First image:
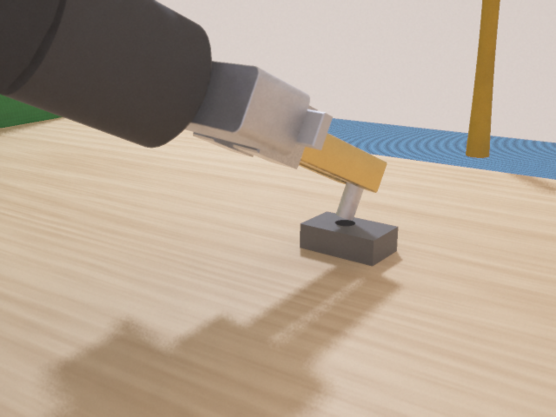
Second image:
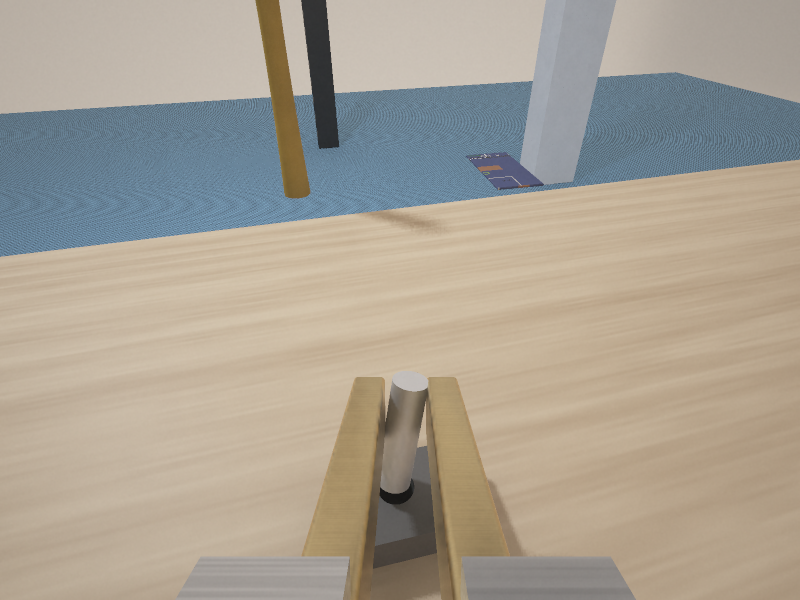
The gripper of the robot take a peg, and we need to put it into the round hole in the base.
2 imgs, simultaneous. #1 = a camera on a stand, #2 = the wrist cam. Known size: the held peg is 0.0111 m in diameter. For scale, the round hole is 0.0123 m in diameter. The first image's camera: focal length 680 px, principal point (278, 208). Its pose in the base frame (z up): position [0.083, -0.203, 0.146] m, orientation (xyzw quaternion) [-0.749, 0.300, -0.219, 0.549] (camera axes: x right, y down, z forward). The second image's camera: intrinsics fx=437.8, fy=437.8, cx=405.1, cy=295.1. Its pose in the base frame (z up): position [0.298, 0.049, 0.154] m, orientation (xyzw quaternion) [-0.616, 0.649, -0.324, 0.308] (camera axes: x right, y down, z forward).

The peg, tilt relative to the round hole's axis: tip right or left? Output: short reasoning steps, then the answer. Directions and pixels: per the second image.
Tip at (393, 480)
30 mm back along its center line: (406, 404)
If it were straight, that would be at (392, 423)
The difference has a component of 15.5 px right
At about 3.38 px/mm, that's 15.5 / 3.38 = 4.6 mm
Its top leans asin(4.6 / 30) = 9° that way, so its tip points left
Final answer: Left
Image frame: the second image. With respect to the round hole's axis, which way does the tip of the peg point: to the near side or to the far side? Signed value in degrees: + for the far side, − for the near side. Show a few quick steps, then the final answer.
If it were straight, the peg would be seen about 30° from end-on
It's seen about 46° from end-on
Its top leans 46 - 30 = 16° to the far side, so its tip points to the near side
Final answer: -16
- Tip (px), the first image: (344, 216)
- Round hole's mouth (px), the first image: (345, 222)
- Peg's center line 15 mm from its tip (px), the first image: (352, 193)
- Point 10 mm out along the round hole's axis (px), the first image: (345, 206)
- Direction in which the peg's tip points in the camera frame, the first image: [-0.30, 0.93, 0.22]
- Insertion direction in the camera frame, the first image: [0.00, 0.95, 0.30]
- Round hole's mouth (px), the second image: (395, 486)
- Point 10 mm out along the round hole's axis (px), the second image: (395, 469)
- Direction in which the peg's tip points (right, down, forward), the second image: [-0.14, 0.92, 0.36]
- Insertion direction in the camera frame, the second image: [0.00, 0.80, 0.60]
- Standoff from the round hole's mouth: 3.8 mm
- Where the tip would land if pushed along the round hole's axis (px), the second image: (393, 486)
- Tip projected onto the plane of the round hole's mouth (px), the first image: (344, 222)
